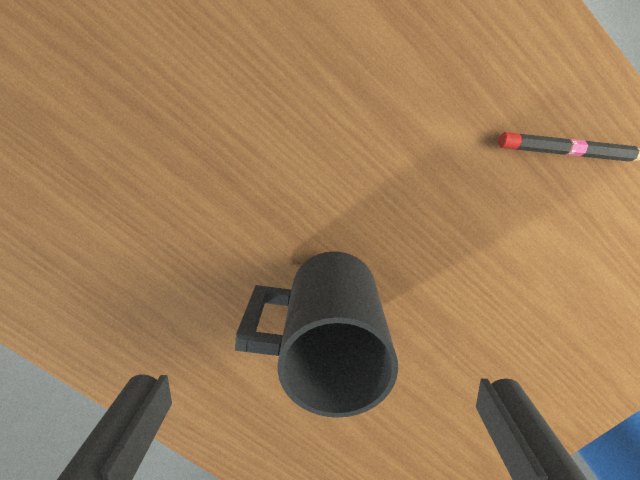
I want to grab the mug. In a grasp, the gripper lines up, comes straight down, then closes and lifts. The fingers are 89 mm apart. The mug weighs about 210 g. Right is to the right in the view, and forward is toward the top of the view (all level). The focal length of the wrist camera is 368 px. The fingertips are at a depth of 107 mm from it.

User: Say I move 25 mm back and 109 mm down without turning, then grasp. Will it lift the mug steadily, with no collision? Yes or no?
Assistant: No

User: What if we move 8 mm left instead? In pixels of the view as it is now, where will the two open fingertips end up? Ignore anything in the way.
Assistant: (143, 388) and (450, 392)

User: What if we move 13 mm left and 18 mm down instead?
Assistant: (153, 350) and (417, 353)
